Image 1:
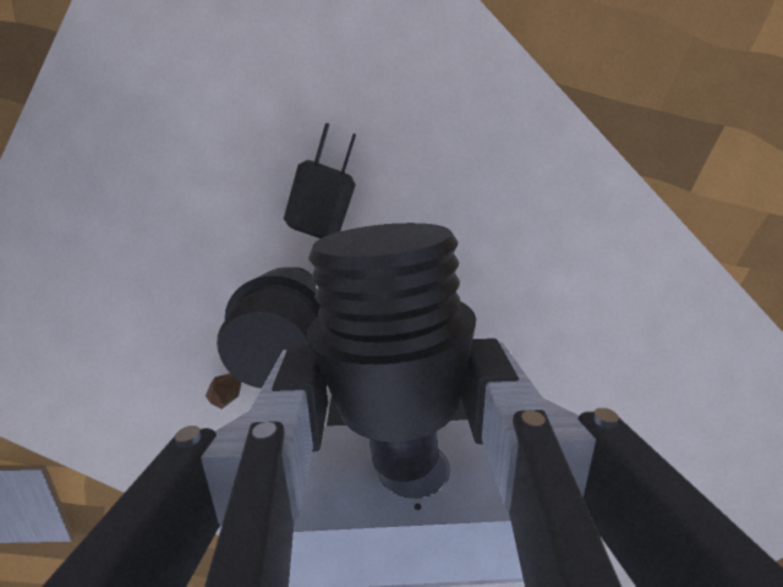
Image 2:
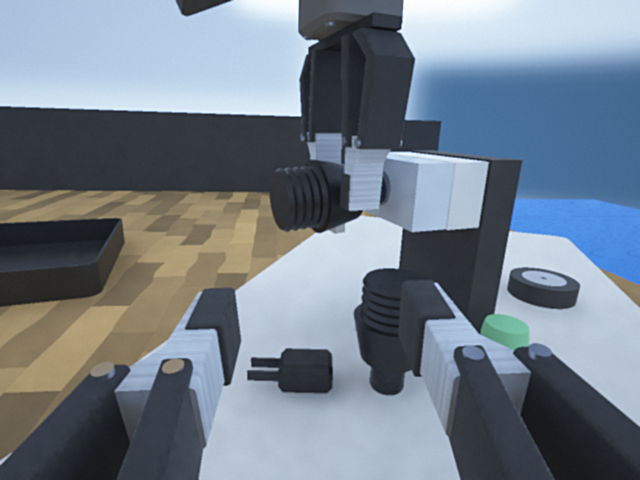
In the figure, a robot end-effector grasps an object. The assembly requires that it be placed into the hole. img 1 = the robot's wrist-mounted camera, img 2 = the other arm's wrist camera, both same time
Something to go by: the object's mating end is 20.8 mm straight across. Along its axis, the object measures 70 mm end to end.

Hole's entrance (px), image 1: (413, 467)
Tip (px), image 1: (405, 457)
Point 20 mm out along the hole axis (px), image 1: (413, 416)
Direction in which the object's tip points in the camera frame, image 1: [0.09, 0.93, 0.35]
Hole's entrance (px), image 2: (381, 187)
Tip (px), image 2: (378, 189)
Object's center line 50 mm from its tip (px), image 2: (309, 197)
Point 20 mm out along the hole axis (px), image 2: (354, 188)
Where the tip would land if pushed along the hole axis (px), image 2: (383, 189)
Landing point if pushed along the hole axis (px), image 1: (405, 465)

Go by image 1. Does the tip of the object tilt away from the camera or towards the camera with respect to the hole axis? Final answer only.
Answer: Towards

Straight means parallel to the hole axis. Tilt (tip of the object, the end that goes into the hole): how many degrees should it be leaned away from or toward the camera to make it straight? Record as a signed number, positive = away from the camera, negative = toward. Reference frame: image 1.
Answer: 2.8°

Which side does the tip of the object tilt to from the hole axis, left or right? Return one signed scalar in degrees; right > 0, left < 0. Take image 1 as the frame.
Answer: 4.3

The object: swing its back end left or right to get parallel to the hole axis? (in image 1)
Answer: Right

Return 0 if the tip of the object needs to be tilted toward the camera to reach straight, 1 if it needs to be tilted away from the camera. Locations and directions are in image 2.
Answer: 0

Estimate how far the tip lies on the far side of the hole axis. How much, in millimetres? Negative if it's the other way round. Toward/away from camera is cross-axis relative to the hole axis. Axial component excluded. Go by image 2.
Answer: -2.3

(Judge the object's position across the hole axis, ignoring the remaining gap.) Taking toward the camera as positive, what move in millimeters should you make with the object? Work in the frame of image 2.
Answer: -2.3 mm
